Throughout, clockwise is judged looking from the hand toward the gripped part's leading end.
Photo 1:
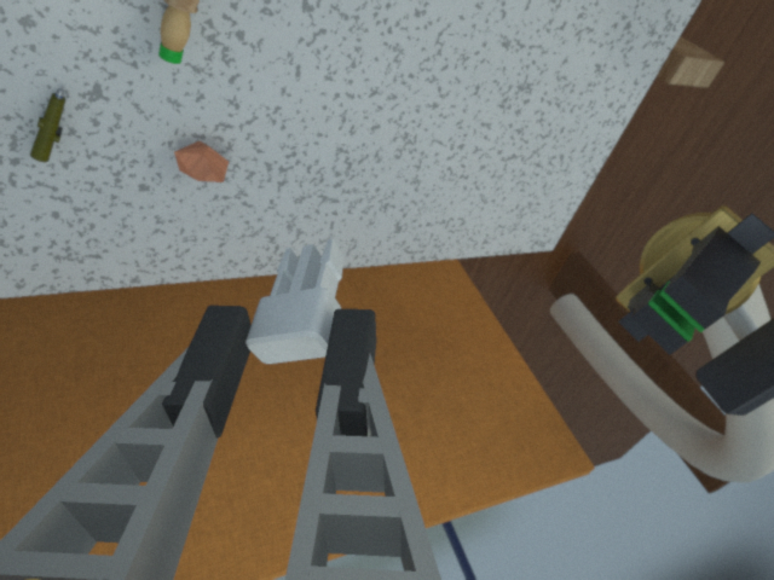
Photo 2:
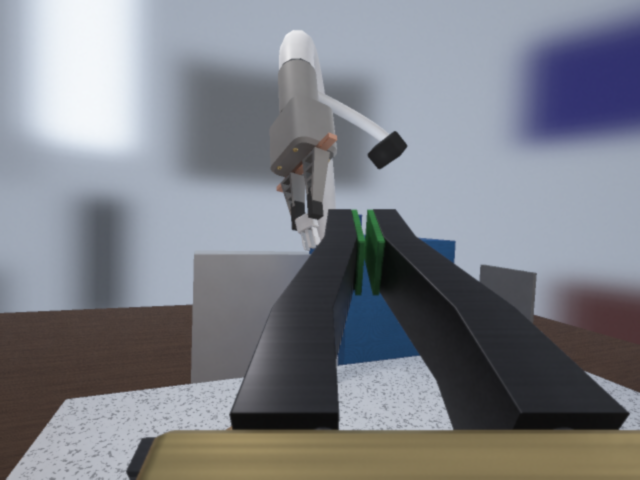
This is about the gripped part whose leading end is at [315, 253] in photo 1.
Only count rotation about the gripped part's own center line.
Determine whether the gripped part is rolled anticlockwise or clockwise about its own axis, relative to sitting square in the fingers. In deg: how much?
anticlockwise, 20°
